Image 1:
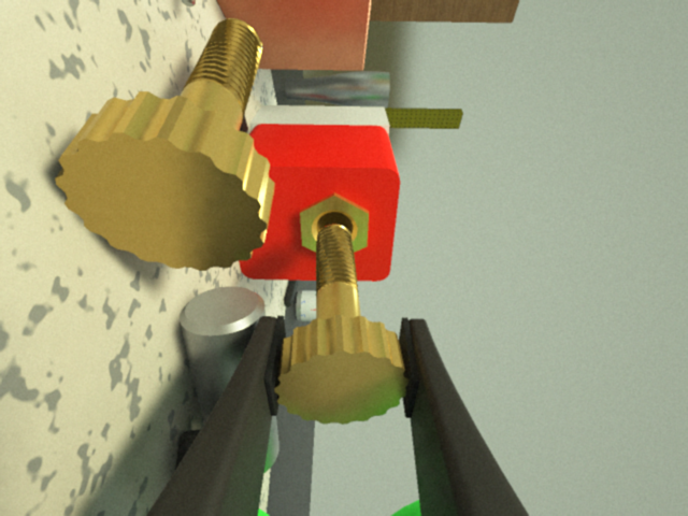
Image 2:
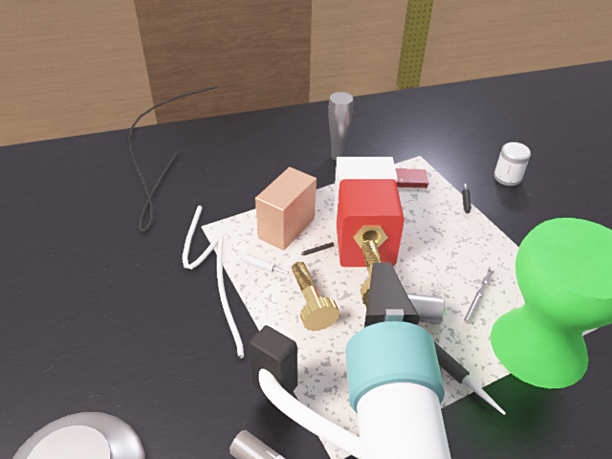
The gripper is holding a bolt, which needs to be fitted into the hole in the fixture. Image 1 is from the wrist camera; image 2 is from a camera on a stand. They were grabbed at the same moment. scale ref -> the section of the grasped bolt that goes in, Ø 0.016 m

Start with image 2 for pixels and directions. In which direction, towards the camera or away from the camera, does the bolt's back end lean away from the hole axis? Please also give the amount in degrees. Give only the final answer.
towards, 3°
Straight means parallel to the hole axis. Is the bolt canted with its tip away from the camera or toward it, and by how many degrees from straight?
Tip away from the camera, 3°
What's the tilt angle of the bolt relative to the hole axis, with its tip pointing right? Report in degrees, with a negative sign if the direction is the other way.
-3
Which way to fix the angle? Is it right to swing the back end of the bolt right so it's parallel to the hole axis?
no
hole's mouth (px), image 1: (334, 230)
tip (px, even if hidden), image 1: (334, 238)
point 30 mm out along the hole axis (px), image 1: (332, 269)
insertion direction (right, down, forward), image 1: [0.01, -0.60, 0.80]
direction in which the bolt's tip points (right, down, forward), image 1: [-0.05, -0.63, 0.77]
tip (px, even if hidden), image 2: (369, 245)
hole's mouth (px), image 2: (370, 237)
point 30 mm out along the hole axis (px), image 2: (373, 258)
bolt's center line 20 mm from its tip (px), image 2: (372, 258)
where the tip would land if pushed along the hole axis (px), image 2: (368, 237)
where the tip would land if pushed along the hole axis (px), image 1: (334, 225)
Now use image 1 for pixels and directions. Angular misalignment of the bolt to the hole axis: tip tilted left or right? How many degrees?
left, 4°
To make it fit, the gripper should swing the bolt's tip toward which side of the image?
Right
